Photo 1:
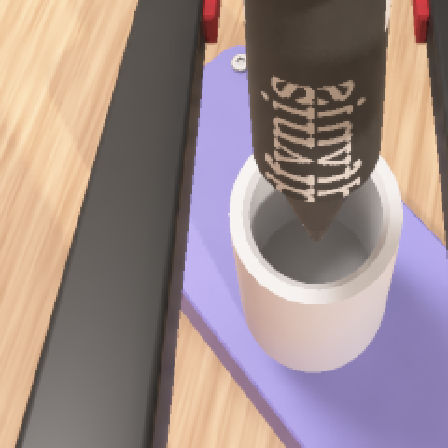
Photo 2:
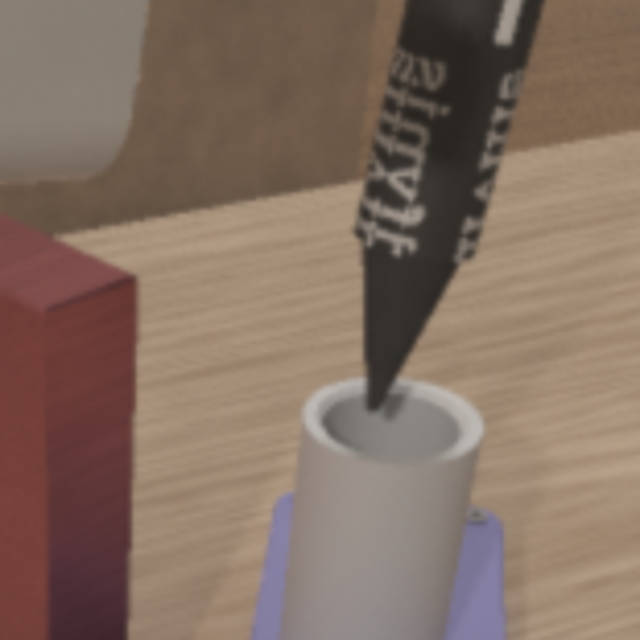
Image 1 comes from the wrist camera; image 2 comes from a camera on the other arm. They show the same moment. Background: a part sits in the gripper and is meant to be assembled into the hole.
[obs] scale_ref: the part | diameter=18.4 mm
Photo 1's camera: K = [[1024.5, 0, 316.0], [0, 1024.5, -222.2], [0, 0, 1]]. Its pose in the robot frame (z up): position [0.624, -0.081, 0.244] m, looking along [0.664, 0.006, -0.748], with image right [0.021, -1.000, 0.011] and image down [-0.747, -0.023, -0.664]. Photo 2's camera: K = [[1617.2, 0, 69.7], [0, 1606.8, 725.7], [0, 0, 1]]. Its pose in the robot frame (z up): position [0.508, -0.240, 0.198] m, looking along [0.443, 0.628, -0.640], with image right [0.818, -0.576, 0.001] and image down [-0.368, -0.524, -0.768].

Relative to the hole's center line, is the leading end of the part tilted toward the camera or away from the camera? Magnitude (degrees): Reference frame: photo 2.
toward, 8°

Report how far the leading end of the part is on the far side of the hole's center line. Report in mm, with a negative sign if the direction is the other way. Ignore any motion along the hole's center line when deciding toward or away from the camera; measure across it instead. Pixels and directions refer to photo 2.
-4

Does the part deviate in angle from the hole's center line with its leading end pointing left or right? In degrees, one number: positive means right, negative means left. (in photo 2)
-6

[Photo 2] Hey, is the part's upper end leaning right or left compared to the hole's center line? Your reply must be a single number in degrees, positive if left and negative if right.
-6

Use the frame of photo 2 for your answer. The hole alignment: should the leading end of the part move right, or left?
right

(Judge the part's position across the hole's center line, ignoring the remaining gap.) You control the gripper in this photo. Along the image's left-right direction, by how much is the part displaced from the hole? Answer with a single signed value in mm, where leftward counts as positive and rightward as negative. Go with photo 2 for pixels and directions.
+3 mm

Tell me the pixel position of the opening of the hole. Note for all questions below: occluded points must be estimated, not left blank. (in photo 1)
(316, 210)

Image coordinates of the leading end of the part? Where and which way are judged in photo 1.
(316, 236)

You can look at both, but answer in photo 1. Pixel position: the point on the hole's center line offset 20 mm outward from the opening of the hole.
(317, 163)

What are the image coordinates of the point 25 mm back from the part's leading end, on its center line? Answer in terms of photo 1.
(316, 148)

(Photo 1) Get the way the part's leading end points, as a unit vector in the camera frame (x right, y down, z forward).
[0.00, 0.78, 0.62]

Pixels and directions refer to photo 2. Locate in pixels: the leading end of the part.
(371, 410)

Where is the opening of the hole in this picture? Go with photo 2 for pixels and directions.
(392, 419)

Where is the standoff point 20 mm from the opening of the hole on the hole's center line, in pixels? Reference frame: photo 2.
(409, 303)

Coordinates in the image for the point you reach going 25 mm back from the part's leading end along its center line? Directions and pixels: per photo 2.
(411, 254)

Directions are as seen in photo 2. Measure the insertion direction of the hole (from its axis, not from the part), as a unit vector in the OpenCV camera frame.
[0.00, 0.77, 0.64]

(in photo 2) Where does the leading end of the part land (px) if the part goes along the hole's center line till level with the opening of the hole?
(369, 428)

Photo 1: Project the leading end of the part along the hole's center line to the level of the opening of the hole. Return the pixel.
(316, 242)

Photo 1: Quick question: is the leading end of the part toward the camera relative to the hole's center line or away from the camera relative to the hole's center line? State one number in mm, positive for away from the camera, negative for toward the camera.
-5

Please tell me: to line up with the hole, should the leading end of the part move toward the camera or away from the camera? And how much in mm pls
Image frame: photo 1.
away, 5 mm
